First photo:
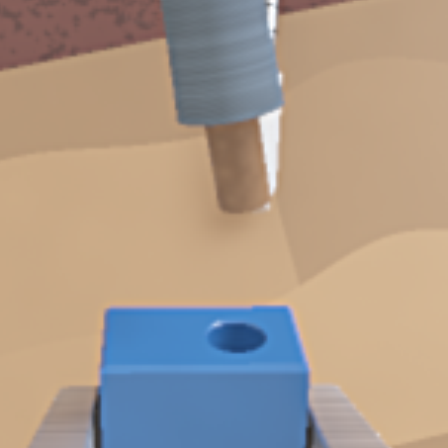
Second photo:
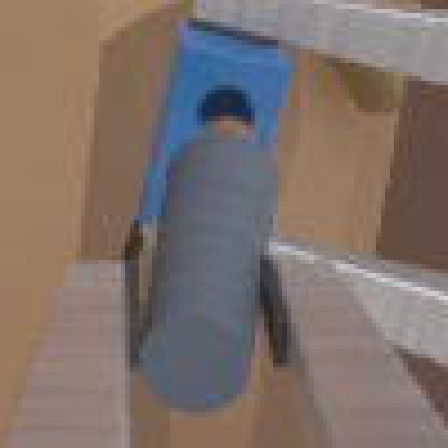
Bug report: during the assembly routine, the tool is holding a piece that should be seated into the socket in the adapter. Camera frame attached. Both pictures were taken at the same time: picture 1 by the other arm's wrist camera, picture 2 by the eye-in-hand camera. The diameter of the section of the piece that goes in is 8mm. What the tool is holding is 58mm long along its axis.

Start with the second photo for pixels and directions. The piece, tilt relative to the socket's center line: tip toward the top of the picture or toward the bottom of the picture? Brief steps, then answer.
Tip at (227, 142)
50 mm back along its center line: (200, 322)
If it were straight, that would be at (264, 264)
The difference has a component of 62.3 px toward the bottom of the picture
At about 8.63 px/mm, that's 62.3 / 8.63 = 7.2 mm
Its tail end leans asin(7.2 / 50) = 8° that way, so its tip points toward the top of the picture
Final answer: up
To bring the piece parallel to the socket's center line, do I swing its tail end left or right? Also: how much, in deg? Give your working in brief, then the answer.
Tip at (227, 142)
50 mm back along its center line: (200, 322)
If it were straight, that would be at (264, 264)
The difference has a component of 62.2 px left
At about 9.08 px/mm, that's 62.2 / 9.08 = 6.9 mm
Its tail end leans asin(6.9 / 50) = 8° that way, so its tip points right
Final answer: right, 8°
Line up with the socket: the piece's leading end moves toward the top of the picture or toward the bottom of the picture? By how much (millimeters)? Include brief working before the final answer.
Tip at (227, 142), socket at (225, 114)
Gap along the axis ≈ 22.0 mm
Pushed straight in, it lands at (217, 106)
Its miss has a component of 7.6 px toward the top of the picture
Scale that way ≈ 5.93 px/mm
Offset = 7.6 / 5.93 = 1.3 mm
Final answer: down, 1.3 mm
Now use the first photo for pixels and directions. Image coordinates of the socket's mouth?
(235, 335)
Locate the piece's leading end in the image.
(245, 204)
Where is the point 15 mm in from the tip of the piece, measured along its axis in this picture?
(229, 106)
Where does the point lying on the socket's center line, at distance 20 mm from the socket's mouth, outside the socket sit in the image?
(239, 221)
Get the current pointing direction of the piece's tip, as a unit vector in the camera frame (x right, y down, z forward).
[0.19, 0.93, 0.31]
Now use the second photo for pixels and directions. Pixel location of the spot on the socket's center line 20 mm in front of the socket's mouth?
(235, 147)
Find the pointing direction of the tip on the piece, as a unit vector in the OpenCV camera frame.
[0.14, -0.30, 0.94]
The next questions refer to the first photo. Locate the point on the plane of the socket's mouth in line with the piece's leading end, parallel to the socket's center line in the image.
(240, 330)
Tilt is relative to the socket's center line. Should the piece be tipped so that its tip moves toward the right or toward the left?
Its tip should move toward the left.
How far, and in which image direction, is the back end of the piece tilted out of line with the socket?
10° to the left
